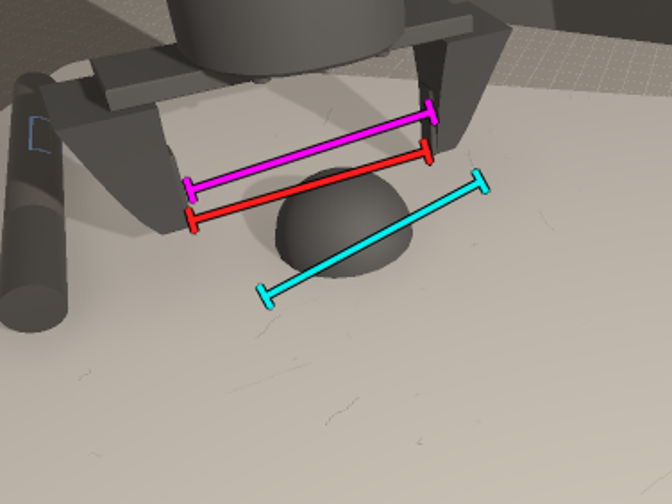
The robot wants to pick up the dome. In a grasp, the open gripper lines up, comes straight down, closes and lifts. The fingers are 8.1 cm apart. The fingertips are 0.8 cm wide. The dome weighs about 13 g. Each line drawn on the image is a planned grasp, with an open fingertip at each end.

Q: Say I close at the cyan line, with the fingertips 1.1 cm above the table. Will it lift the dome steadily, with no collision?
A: No.
